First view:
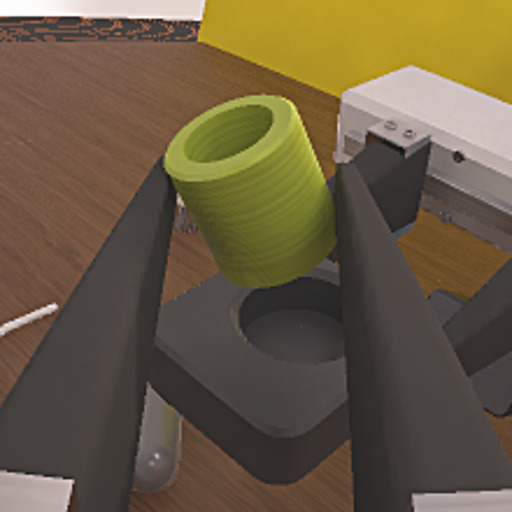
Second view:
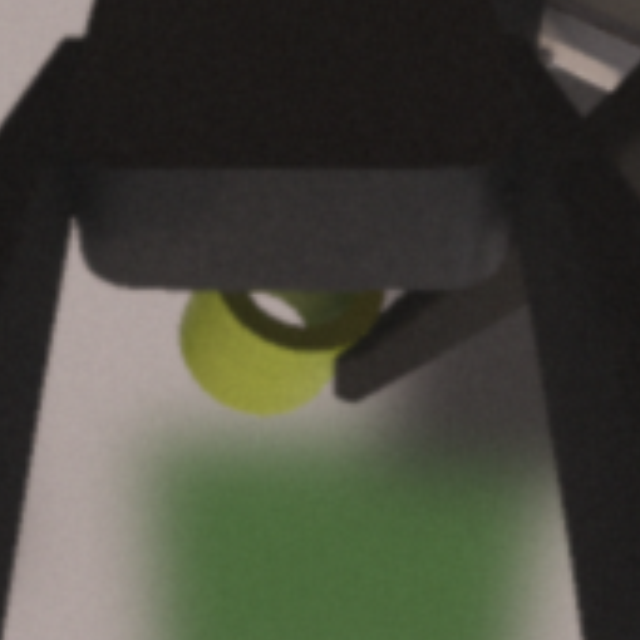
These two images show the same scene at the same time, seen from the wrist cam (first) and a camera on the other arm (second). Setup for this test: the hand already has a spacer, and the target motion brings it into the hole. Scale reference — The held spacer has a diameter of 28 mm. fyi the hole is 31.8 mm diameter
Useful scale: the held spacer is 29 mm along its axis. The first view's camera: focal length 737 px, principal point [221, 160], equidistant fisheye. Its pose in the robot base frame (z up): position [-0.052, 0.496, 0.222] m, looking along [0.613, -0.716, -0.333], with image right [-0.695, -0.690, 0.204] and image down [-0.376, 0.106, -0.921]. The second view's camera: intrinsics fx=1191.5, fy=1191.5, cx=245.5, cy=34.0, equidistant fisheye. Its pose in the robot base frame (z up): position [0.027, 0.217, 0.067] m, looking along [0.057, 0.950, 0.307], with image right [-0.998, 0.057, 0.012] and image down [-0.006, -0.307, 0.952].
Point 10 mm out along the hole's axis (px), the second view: [297, 234]
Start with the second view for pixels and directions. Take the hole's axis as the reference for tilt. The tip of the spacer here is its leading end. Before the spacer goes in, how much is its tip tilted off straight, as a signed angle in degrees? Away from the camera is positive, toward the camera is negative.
-17°
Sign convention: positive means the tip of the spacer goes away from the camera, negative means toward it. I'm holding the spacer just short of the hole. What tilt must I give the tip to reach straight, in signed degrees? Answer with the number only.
17
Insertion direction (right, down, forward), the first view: [-0.01, 0.86, 0.52]
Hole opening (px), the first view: [303, 311]
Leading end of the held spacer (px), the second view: [300, 268]
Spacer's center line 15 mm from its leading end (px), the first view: [253, 186]
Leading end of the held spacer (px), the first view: [278, 240]
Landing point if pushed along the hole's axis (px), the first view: [272, 335]
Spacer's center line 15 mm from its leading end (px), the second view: [276, 309]
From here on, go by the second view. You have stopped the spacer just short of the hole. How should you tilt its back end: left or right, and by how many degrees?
Right, 15°
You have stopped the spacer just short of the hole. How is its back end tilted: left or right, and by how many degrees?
Left, 15°
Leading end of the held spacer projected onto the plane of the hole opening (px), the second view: [301, 123]
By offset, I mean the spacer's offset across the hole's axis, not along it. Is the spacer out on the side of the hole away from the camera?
Yes
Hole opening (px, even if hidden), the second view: [297, 178]
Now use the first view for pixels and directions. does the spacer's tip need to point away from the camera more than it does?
no
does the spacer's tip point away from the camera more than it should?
yes
